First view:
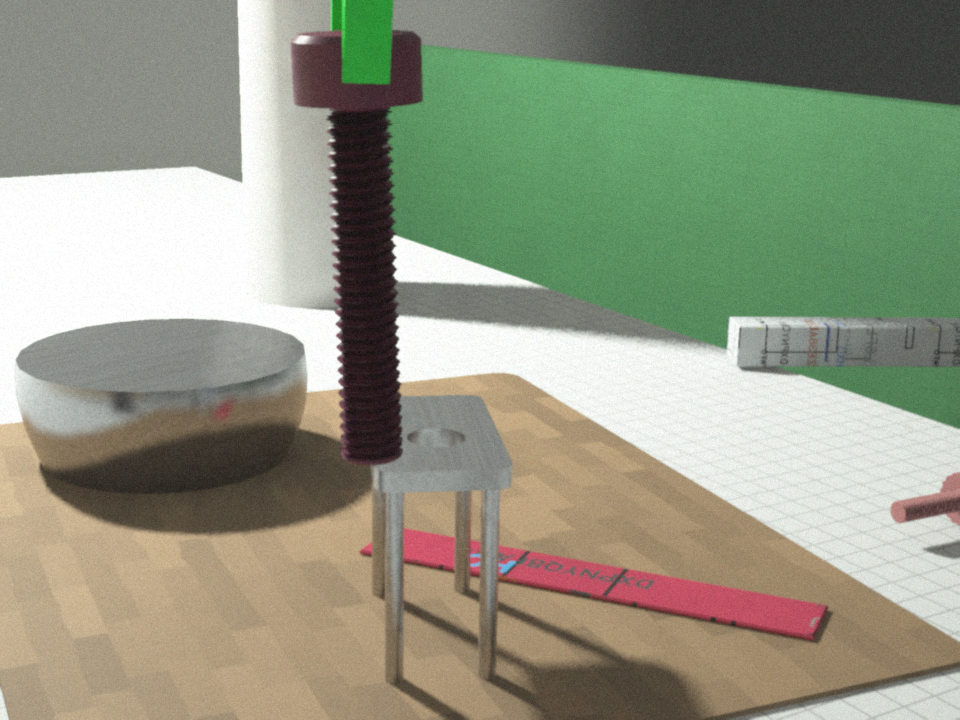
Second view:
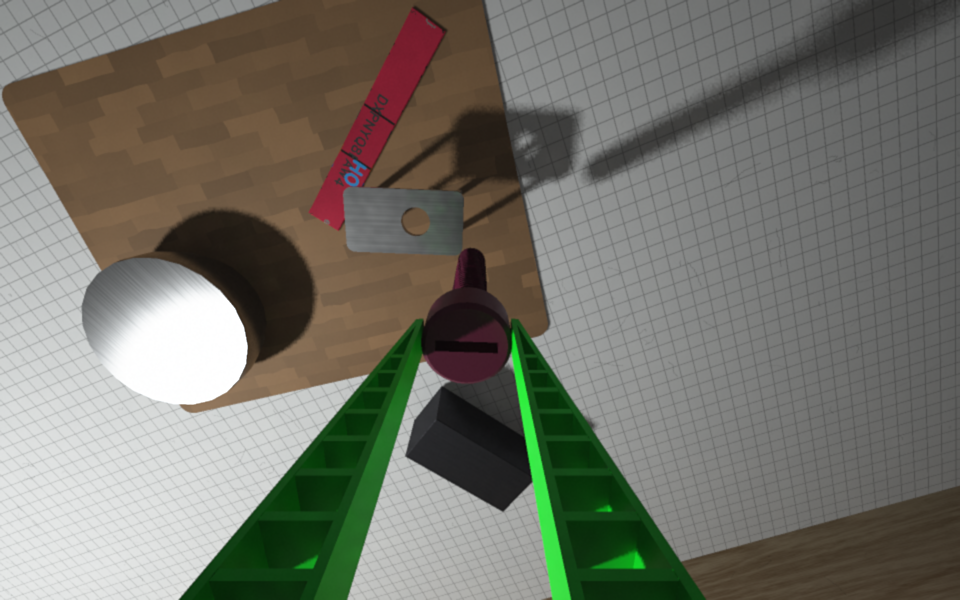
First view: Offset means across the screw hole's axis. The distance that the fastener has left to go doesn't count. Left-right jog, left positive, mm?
-17 mm
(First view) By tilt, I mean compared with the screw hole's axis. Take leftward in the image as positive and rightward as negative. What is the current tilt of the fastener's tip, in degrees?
-2°
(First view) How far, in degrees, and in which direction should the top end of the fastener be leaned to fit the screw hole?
2° to the right
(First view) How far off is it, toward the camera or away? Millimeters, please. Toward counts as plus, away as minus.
+34 mm
